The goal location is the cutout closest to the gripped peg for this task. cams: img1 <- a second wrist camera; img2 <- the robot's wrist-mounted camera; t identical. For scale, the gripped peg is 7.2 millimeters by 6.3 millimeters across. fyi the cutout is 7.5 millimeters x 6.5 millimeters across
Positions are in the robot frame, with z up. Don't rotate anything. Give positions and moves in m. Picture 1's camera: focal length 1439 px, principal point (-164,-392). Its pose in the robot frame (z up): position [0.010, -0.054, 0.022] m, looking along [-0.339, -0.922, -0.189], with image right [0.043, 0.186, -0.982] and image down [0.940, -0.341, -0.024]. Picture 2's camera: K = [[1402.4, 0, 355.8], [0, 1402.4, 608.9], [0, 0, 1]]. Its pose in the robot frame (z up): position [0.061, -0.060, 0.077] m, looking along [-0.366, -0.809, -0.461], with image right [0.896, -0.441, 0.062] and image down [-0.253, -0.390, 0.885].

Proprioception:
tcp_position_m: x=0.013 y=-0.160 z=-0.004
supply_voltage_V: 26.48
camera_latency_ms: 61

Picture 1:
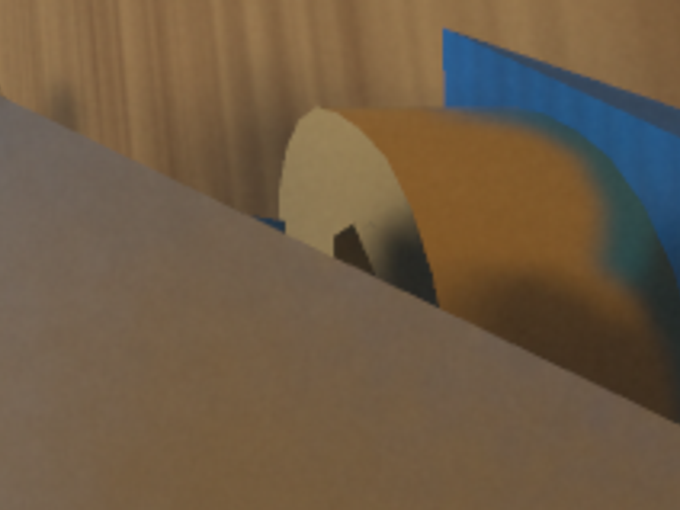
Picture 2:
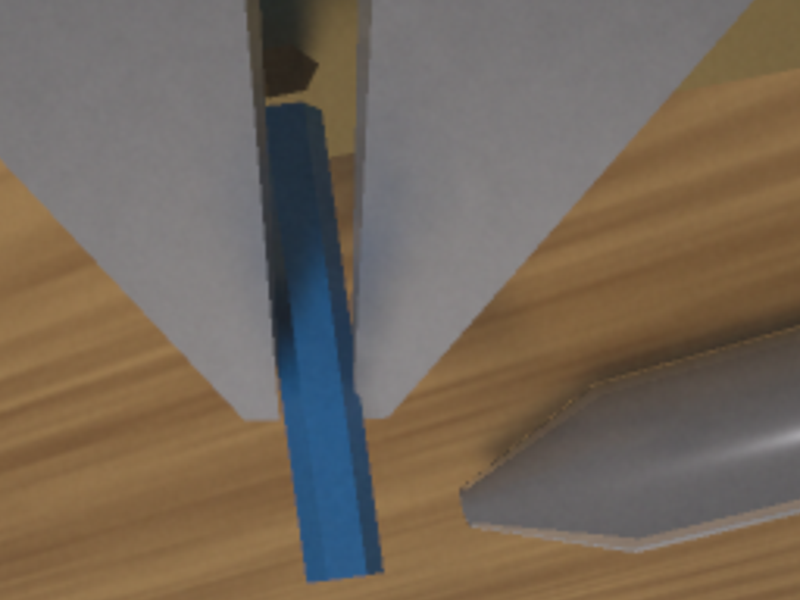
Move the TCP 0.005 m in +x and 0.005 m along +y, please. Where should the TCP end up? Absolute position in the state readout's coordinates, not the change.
x=0.018 y=-0.155 z=-0.004
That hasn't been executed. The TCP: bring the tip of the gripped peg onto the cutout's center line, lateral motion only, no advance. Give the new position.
x=0.014 y=-0.159 z=-0.004
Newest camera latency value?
61 ms
